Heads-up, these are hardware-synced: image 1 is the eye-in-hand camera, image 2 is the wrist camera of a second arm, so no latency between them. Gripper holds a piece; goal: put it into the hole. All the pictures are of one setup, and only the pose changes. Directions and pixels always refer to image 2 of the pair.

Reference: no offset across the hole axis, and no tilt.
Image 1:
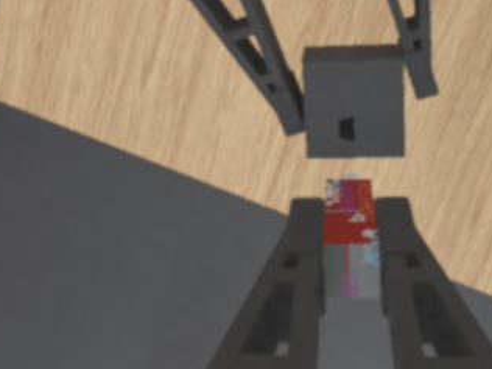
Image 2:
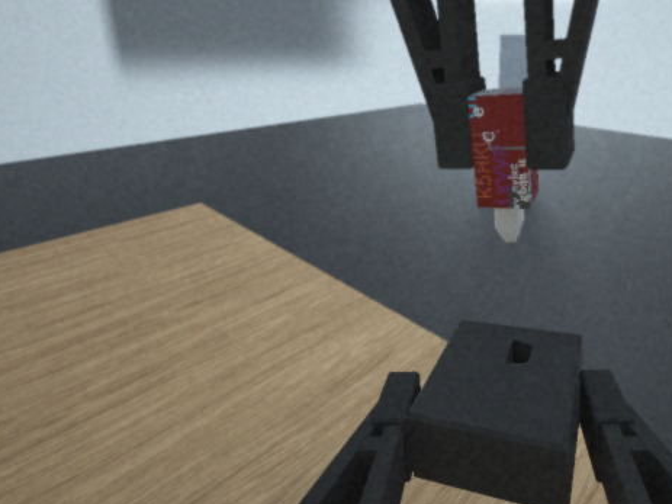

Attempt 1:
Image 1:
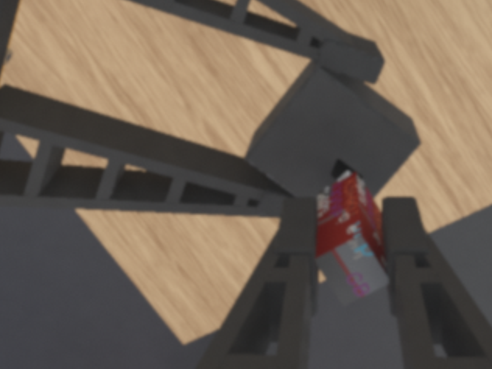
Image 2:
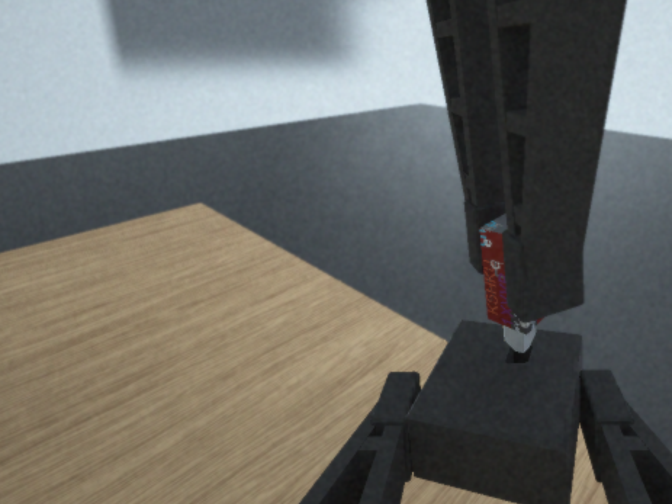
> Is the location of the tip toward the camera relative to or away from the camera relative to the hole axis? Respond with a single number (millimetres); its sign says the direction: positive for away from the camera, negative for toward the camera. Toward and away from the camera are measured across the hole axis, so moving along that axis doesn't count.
1

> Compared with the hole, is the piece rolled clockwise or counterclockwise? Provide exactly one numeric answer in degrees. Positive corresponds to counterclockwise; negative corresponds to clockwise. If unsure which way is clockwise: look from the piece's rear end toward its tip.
-21

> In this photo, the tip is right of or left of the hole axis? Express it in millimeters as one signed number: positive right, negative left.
1

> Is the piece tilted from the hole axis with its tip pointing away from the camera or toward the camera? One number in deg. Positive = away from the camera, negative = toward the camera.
0
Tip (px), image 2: x=522, y=348
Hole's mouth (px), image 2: x=519, y=352
